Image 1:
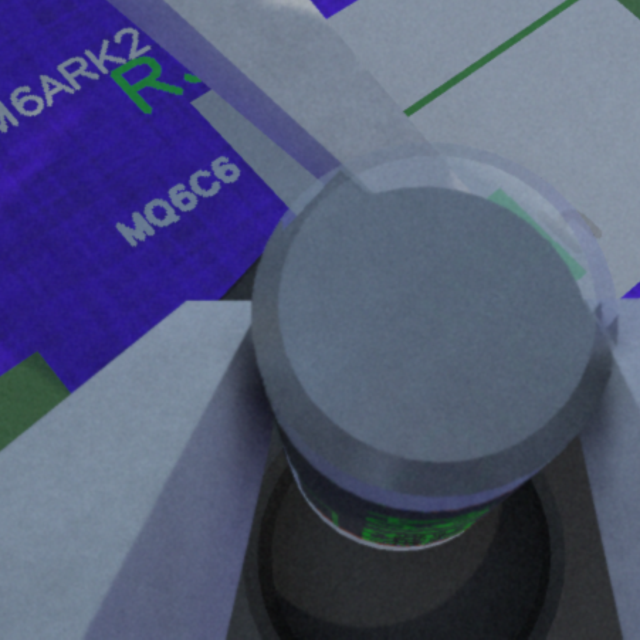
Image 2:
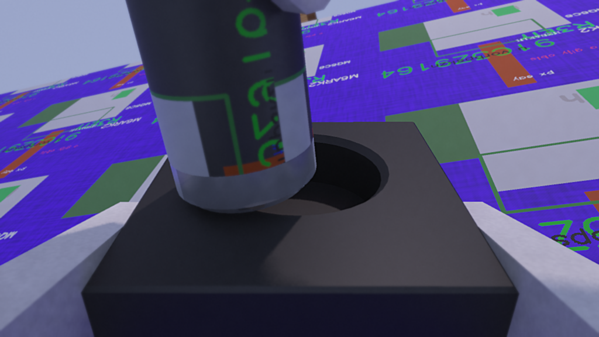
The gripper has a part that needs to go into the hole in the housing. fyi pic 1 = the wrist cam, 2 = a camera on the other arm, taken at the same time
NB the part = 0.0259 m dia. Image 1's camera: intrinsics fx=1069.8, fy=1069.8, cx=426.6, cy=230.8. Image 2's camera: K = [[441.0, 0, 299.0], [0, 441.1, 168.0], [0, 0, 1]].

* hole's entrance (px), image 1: (403, 551)
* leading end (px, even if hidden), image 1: (400, 434)
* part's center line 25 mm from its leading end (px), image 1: (414, 388)
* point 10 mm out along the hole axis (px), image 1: (401, 551)
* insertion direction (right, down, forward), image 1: [0.01, 0.28, 0.96]
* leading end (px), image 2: (248, 181)
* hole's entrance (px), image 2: (299, 167)
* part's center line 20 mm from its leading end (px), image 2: (229, 77)
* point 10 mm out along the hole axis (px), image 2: (299, 121)
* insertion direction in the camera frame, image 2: [0.01, 0.89, 0.45]
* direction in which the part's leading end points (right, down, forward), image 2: [0.11, 0.89, 0.44]
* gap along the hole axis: 1 mm
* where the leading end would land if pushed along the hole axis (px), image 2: (249, 187)
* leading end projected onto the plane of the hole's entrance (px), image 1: (401, 435)

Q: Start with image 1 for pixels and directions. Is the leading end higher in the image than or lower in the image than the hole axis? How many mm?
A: 13 mm higher

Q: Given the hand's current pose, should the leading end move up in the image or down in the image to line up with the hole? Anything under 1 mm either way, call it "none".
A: down

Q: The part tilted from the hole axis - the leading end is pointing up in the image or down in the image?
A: down

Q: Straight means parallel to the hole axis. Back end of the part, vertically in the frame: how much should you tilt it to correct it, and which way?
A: 4°, down

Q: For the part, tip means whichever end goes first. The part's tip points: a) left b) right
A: a

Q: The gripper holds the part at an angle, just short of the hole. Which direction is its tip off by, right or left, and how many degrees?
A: Left, 5 degrees

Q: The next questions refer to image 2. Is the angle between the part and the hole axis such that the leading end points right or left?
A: right

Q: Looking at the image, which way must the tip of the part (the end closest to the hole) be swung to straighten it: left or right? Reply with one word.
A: left
